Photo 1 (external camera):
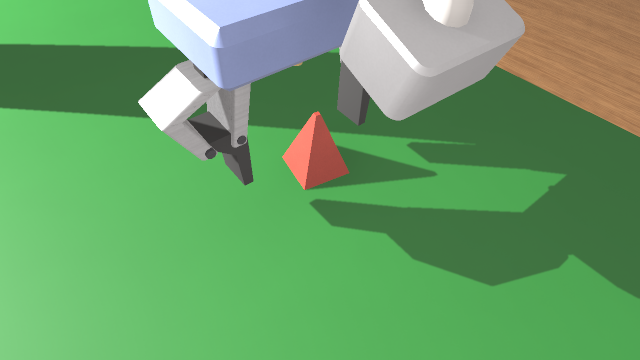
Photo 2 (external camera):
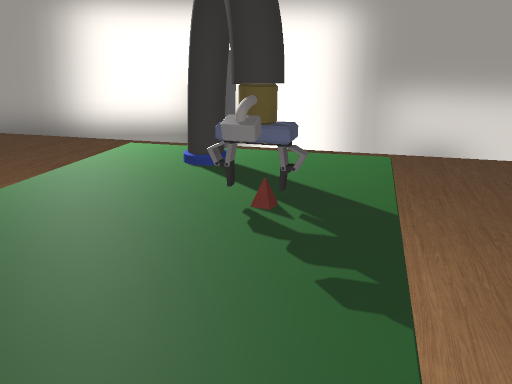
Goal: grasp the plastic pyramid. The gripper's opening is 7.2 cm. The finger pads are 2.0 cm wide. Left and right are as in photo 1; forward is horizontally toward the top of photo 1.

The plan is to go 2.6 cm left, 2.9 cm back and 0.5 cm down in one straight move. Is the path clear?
No
